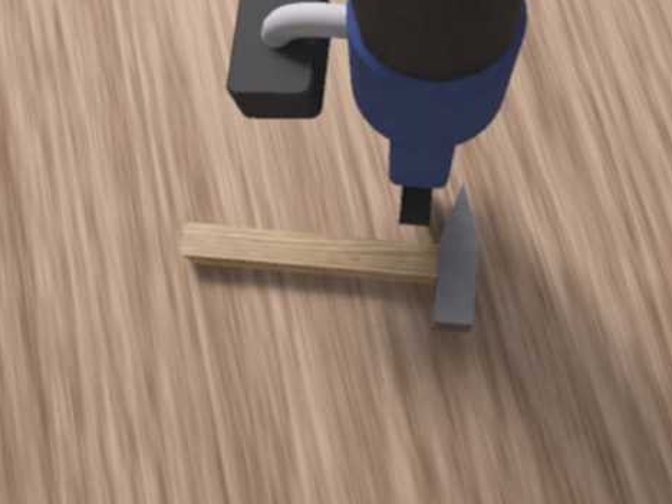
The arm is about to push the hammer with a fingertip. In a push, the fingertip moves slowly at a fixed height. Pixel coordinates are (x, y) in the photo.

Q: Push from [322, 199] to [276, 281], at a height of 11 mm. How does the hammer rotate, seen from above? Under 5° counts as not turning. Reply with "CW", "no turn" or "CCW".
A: CCW
